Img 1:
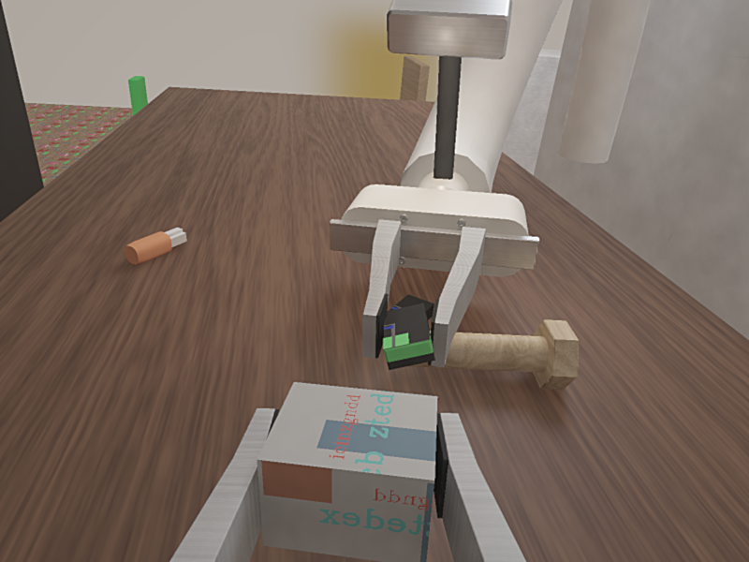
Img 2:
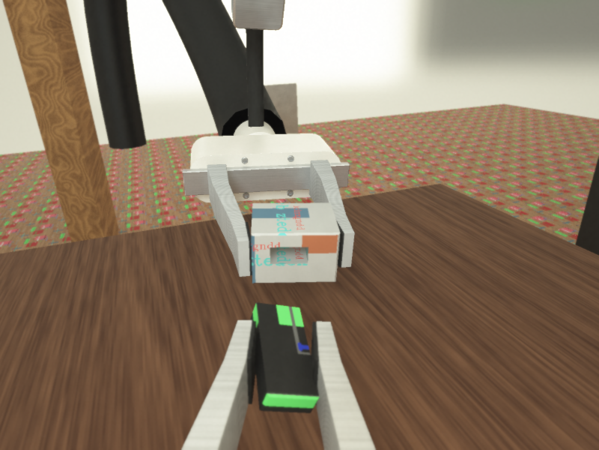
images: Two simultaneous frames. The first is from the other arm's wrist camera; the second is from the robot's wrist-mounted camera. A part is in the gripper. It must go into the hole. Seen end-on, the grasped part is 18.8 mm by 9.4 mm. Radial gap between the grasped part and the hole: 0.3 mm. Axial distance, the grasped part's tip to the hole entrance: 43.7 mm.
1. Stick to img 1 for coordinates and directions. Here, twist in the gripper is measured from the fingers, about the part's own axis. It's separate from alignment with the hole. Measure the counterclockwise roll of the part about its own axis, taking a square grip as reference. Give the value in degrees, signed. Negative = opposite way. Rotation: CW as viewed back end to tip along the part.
-16.9
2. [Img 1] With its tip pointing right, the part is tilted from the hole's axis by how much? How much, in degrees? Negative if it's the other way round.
4.9
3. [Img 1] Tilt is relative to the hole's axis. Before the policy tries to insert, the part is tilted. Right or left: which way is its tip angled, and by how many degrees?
Right, 4.9 degrees
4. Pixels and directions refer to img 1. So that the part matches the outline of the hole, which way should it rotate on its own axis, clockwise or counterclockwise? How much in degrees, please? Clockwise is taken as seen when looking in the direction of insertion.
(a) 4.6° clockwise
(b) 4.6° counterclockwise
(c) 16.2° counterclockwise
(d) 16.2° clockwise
c
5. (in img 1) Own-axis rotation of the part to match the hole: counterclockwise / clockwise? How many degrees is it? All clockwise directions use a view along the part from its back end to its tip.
Counterclockwise, 16.2°
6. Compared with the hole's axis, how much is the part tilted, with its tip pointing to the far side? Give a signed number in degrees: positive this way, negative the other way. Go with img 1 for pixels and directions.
-6.4
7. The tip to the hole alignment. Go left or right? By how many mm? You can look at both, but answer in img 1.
Left, 8.3 mm
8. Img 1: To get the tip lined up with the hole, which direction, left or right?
Left
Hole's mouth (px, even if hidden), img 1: (374, 422)
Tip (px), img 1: (409, 355)
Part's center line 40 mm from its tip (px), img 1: (406, 319)
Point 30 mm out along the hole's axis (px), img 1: (384, 371)
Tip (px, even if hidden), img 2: (274, 311)
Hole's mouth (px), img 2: (289, 255)
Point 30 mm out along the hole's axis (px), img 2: (292, 291)
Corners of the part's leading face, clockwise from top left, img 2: (257, 302), (296, 307), (291, 320), (252, 316)
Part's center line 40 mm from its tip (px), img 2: (288, 394)
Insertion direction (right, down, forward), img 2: [-0.07, -0.49, 0.87]
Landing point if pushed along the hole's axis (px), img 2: (272, 256)
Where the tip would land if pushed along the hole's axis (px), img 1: (400, 425)
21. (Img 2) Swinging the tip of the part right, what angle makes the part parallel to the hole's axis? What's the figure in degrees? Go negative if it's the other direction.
5.1
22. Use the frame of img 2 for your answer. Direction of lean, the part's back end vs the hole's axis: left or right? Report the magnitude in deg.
Right, 5.1°
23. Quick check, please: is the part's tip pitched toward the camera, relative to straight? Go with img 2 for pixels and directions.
Yes
